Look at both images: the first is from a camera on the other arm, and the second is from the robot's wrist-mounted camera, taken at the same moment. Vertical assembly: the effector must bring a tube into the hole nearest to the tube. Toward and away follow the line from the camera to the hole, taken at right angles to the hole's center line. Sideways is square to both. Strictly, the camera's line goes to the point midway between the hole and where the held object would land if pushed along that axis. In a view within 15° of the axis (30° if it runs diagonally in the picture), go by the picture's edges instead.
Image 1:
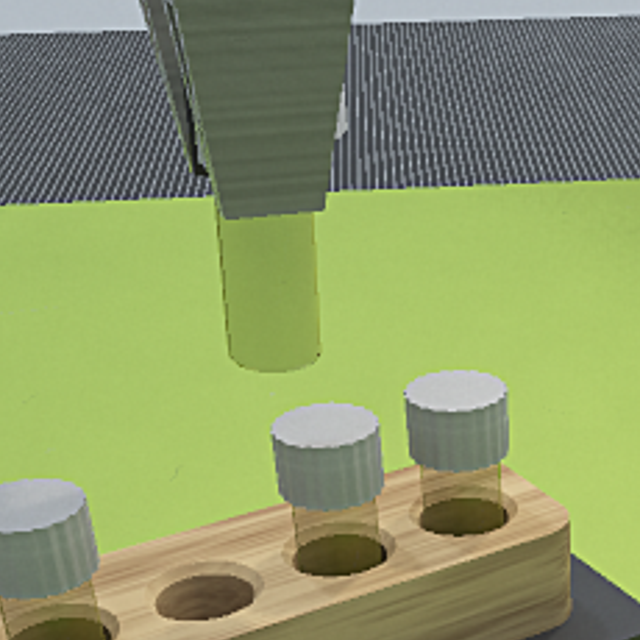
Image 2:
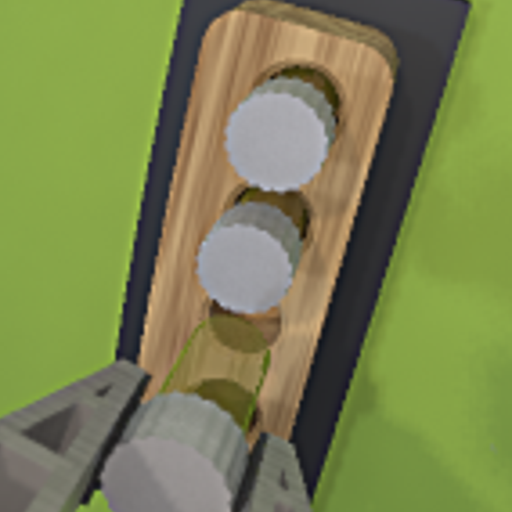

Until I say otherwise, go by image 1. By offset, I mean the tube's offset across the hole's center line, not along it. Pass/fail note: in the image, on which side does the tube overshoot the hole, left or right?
Right

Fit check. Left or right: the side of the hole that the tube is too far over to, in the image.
Right

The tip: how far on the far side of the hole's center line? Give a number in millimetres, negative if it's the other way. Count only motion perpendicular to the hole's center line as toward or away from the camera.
3.7

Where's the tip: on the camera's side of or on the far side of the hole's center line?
Far side

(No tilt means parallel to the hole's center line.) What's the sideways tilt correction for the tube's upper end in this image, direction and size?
Left, 3°

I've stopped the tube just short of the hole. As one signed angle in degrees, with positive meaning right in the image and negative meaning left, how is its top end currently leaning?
3°
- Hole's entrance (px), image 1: [203, 590]
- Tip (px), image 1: [275, 357]
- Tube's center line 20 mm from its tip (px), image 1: [267, 242]
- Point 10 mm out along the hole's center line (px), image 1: [195, 542]
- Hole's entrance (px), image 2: [243, 324]
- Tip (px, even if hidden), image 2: [230, 350]
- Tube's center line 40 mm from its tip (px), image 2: [175, 471]
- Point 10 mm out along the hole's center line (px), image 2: [233, 345]
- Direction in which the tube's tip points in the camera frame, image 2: [0.07, -0.32, 0.94]
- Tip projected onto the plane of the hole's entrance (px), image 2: [271, 260]
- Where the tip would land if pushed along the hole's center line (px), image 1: [302, 567]
